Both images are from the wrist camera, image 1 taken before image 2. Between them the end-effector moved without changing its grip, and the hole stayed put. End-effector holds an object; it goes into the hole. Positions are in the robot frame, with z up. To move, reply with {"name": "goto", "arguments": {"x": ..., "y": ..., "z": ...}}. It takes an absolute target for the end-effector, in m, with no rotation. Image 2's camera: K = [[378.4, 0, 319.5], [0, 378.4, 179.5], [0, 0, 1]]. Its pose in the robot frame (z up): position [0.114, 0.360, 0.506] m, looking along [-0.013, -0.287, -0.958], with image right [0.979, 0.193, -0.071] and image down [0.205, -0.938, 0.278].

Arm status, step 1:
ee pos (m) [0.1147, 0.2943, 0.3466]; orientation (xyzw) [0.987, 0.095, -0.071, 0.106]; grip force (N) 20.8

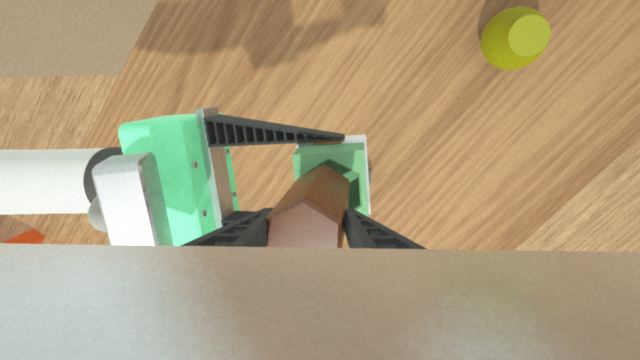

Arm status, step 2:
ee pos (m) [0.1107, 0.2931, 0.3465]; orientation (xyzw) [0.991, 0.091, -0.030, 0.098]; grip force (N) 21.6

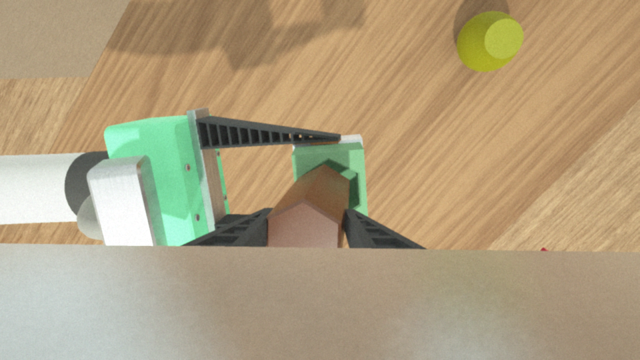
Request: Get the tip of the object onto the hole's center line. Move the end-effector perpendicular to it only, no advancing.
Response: {"name": "goto", "arguments": {"x": 0.1147, "y": 0.2938, "z": 0.3463}}

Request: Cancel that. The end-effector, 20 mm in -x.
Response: {"name": "goto", "arguments": {"x": 0.0907, "y": 0.2931, "z": 0.3465}}
